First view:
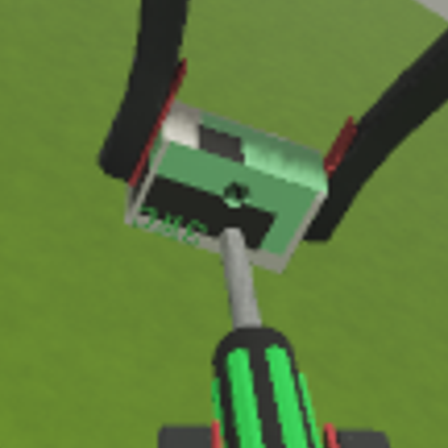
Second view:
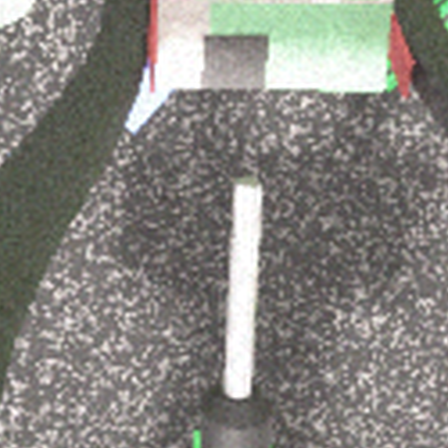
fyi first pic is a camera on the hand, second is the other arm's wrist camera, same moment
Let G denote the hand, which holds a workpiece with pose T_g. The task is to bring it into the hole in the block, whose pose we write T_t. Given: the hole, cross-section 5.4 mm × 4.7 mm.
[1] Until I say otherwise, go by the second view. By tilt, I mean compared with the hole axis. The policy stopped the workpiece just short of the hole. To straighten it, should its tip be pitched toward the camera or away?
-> Its tip should be pitched toward the camera.
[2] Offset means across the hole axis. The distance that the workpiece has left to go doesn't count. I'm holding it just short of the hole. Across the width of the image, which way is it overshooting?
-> To the left.
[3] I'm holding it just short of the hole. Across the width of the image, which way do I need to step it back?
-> To the right.
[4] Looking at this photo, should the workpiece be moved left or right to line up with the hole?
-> It should be moved right.
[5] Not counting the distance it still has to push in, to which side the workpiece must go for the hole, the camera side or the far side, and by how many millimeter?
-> To the far side, 3.3 mm.
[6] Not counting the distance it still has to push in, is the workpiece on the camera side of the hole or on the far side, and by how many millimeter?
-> On the camera side, 3.3 mm.
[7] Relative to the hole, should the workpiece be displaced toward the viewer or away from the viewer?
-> Away from the viewer
